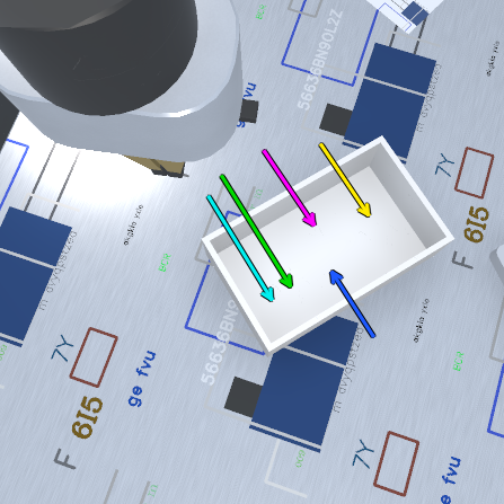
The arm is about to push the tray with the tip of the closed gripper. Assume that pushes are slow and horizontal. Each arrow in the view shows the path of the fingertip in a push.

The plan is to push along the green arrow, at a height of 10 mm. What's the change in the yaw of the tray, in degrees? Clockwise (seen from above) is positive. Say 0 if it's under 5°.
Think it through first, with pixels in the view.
The push goes from (222, 176) to (290, 285).
In the view, it goes mostly down.
The center of mass is at (323, 249).
The push's line passes left of the center of mass.
Pushing down, left of the center of mass, turns it counterclockwise.
Answer: -39
